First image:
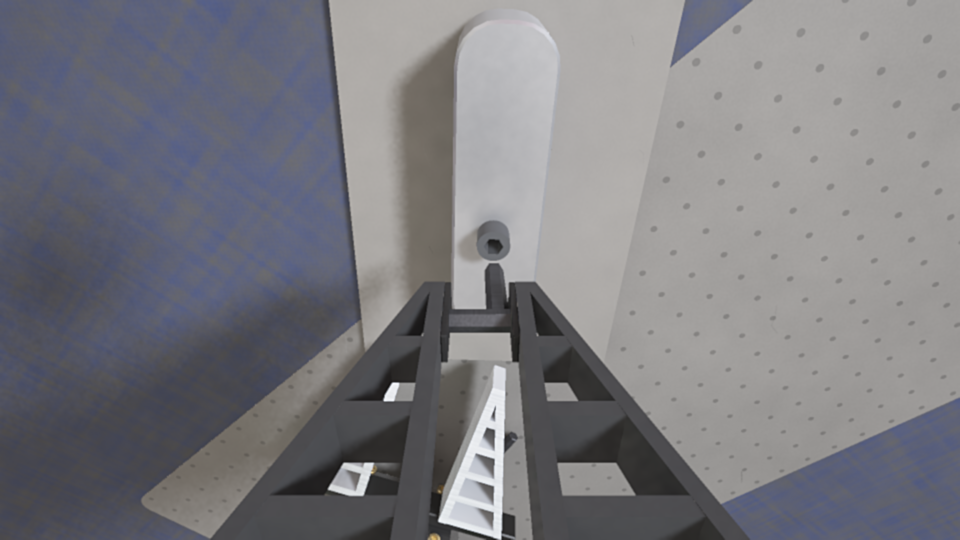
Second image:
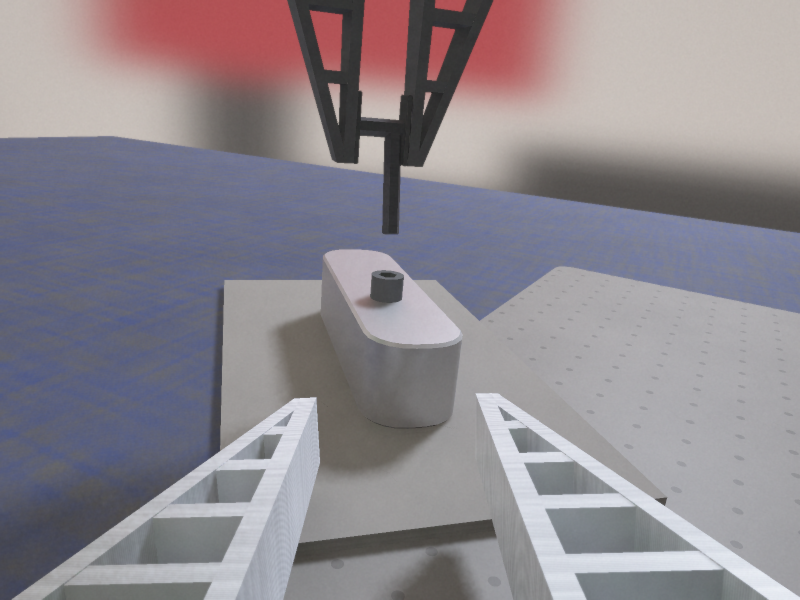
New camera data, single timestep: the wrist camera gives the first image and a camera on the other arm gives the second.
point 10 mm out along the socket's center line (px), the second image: (390, 242)
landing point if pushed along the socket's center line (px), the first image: (492, 247)
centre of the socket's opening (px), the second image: (387, 274)
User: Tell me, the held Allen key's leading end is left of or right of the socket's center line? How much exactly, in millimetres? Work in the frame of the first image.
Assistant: 0 mm
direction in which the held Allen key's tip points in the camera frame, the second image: [-0.03, 0.99, 0.14]
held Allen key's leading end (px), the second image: (390, 234)
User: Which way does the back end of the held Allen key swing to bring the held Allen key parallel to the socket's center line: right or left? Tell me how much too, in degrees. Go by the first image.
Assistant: 1° left
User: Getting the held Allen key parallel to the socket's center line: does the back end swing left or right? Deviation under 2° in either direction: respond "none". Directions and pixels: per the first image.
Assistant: none
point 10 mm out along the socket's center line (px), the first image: (494, 265)
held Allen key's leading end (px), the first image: (493, 270)
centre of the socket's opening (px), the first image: (493, 246)
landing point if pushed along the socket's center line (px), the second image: (387, 274)
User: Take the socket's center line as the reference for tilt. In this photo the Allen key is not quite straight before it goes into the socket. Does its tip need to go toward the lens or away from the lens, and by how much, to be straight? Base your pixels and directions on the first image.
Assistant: Toward the lens, 11°
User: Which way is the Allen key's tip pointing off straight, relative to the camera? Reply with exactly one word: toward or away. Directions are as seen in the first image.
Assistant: away
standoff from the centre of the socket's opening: 12 mm
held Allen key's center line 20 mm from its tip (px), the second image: (392, 164)
